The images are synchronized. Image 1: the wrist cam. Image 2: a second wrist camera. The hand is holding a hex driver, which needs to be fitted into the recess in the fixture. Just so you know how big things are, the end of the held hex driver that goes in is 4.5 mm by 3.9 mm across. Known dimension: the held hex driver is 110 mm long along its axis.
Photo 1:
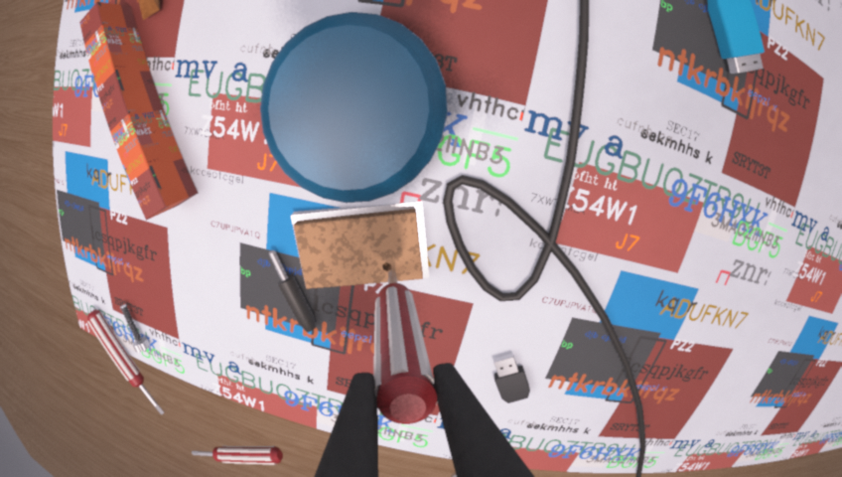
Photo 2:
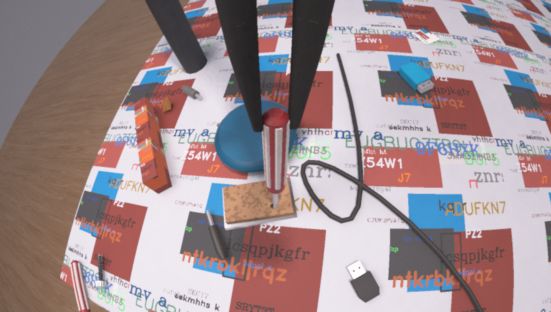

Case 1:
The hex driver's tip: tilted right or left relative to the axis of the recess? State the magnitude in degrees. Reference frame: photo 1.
3.6° left
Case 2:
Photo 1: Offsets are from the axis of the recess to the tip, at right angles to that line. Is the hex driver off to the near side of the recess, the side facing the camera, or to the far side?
far
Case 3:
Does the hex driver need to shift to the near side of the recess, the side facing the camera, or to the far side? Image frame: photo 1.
near
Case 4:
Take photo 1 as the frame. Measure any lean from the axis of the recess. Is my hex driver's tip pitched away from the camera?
Yes.
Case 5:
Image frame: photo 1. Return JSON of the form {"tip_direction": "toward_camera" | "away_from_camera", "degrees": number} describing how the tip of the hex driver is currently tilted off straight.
{"tip_direction": "away_from_camera", "degrees": 8.4}
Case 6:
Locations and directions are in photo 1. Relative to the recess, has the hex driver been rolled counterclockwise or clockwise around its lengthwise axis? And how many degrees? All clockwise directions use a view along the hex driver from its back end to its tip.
Hard to tell from this view: probably between 20.0° clockwise and 8.0° counterclockwise. A closer look or another angle would help.
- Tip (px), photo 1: (392, 274)
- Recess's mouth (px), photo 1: (386, 266)
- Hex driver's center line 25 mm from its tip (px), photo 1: (393, 290)
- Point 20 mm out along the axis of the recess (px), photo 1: (383, 284)
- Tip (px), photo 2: (275, 207)
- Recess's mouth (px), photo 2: (272, 206)
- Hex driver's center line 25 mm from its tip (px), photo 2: (275, 193)
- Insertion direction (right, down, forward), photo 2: [0.08, 0.50, 0.87]
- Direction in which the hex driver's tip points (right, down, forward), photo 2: [0.00, 0.61, 0.79]
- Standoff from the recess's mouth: 3.7 mm
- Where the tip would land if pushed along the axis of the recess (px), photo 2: (275, 208)
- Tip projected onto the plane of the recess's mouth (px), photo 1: (392, 271)
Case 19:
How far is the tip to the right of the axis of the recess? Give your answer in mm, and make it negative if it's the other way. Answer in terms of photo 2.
+2.3
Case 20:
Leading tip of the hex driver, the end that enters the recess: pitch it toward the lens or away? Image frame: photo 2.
Away
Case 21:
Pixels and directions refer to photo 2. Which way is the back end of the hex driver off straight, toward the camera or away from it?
Away from the camera, by 6.6°.
